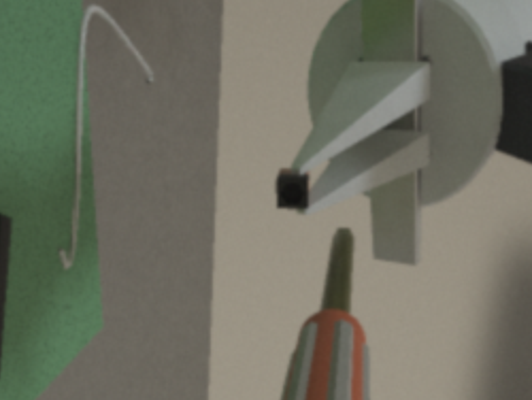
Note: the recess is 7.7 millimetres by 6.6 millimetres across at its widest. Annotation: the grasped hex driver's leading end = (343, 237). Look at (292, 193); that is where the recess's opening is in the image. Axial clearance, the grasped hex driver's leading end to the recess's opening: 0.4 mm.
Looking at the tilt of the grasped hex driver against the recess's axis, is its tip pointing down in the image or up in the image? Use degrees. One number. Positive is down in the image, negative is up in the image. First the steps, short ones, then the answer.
Tip at (343, 237)
50 mm back along its center line: (337, 286)
If it were straight, that would be at (351, 282)
The difference has a component of 4.0 px down in the image
At about 3.79 px/mm, that's 4.0 / 3.79 = 1.1 mm
Its tail end leans asin(1.1 / 50) = 1° that way, so its tip points up in the image
Final answer: -1

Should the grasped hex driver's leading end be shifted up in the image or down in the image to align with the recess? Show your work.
Tip at (343, 237), recess at (292, 193)
Gap along the axis ≈ 0.4 mm
Pushed straight in, it lands at (343, 236)
Its miss has a component of 42.9 px down in the image
Scale that way ≈ 3.21 px/mm
Offset = 42.9 / 3.21 = 13.4 mm
Final answer: up

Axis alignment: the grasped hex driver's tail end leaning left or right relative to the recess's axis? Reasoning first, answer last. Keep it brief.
Tip at (343, 237)
50 mm back along its center line: (337, 286)
If it were straight, that would be at (351, 282)
The difference has a component of 13.1 px left
At about 3.86 px/mm, that's 13.1 / 3.86 = 3.4 mm
Its tail end leans asin(3.4 / 50) = 4° that way, so its tip points right
Final answer: left

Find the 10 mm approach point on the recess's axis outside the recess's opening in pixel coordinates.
(291, 199)
